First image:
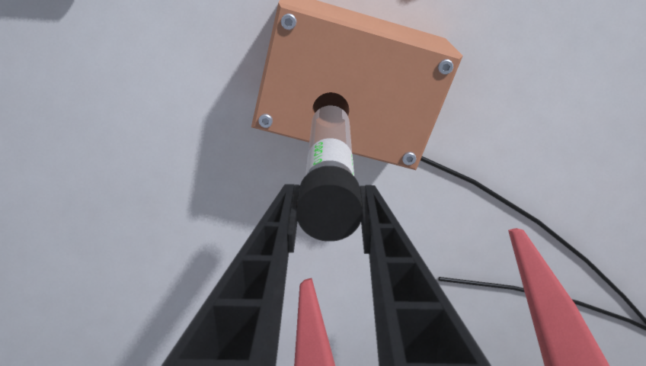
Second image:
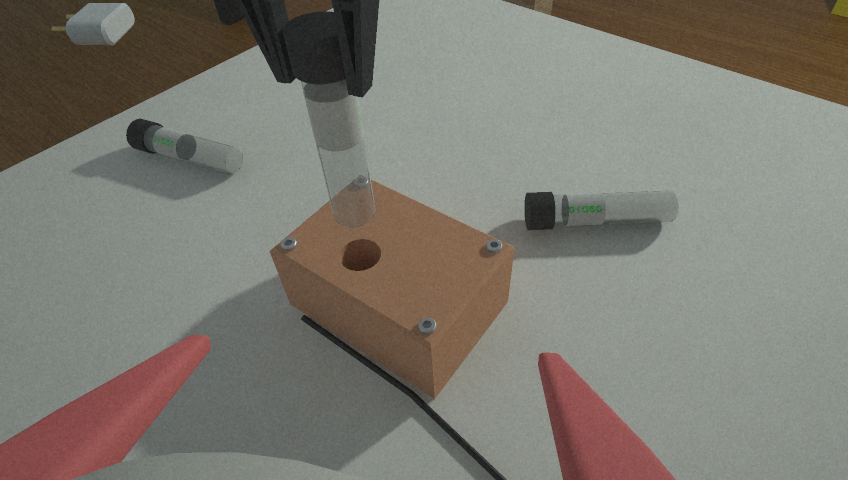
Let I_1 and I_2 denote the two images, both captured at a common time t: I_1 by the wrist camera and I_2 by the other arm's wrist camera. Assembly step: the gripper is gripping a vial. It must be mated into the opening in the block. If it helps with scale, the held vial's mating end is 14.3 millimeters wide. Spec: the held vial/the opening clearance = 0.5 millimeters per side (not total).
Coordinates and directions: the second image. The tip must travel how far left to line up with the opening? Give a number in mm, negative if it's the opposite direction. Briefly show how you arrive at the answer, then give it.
Tip at (354, 213), opening at (360, 254)
Gap along the axis ≈ 19.1 mm
Pushed straight in, it lands at (362, 251)
Its miss has a component of 2.7 px right
Scale that way ≈ 2.76 px/mm
Offset = 2.7 / 2.76 = 1.0 mm
Answer: 1.0
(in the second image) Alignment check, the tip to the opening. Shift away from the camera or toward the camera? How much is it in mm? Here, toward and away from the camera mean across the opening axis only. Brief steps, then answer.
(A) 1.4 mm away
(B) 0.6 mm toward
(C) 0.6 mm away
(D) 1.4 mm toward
The second image: tip at (354, 213), opening at (360, 254)
The first image: tip at (330, 122), opening at (330, 110)
Let g be the gap along the axis, d the offset away from the second image's camera, and s the offset to the right in the second image
s ≈ 1.0 mm
In the second image it looks 13.9 mm out along the axis: 0.67 g + 0.74 d = 13.9
In the first image it looks 4.7 mm out along the axis: 0.33 g - 0.78 d - 0.53 s = 4.7
Solving: g = 19.2 mm, d = 1.4 mm
Answer: D
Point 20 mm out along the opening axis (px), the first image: (330, 128)
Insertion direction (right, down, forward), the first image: [0.02, -0.47, 0.88]
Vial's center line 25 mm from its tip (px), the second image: (343, 155)
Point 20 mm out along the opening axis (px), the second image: (352, 215)
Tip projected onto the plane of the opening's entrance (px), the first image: (330, 106)
